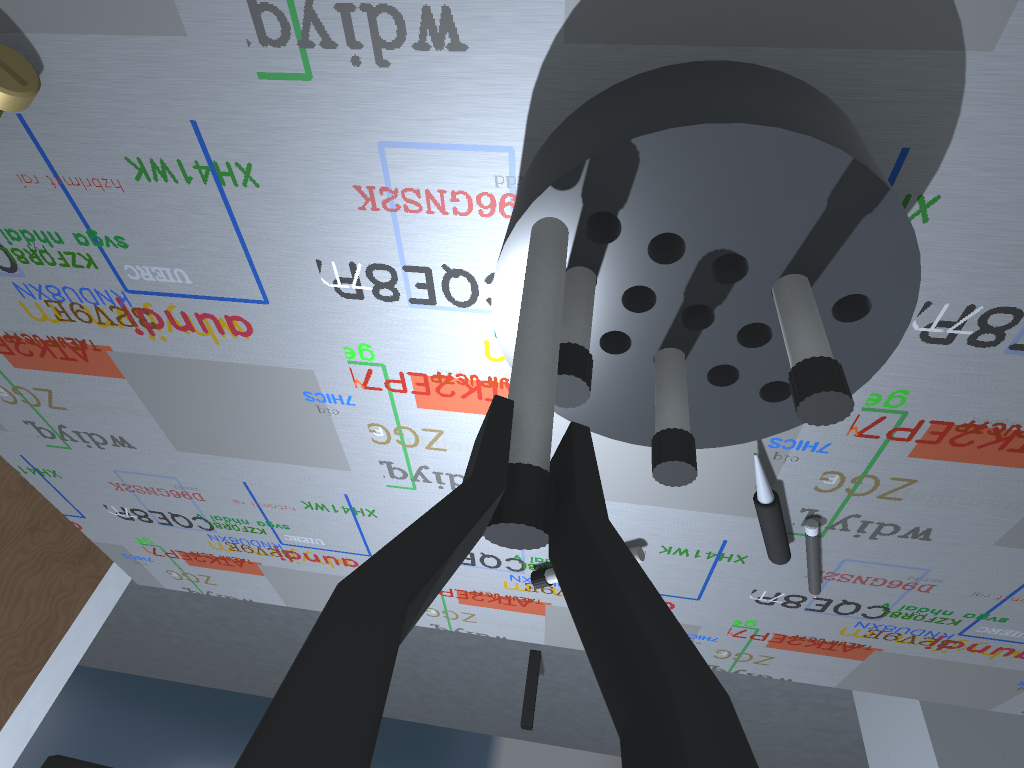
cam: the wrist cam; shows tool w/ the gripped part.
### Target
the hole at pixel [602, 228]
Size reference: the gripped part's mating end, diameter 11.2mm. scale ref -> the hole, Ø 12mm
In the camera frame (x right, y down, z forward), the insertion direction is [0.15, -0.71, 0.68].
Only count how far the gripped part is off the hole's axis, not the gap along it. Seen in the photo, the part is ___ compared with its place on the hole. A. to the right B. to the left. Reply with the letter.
B

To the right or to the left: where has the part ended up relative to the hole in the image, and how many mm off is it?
To the left, 16 mm

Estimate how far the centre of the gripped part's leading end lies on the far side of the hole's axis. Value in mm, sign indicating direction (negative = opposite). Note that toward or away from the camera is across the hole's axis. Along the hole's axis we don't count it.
-5

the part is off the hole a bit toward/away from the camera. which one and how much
toward, 5 mm

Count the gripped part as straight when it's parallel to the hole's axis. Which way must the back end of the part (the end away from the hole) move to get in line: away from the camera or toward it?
Toward it

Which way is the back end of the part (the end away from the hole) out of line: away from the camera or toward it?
Away from the camera

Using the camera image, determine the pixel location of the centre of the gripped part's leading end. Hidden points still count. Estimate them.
[550, 230]

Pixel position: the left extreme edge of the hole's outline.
[583, 225]

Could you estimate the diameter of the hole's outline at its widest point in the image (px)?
38 px

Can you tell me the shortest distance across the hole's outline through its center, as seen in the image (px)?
33 px

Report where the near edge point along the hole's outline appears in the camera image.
[605, 211]

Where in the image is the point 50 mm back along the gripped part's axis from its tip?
[535, 361]

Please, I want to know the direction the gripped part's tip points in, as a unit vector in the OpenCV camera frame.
[0.11, -0.80, 0.59]

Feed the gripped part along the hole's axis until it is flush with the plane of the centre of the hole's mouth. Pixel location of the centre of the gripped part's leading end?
[554, 207]
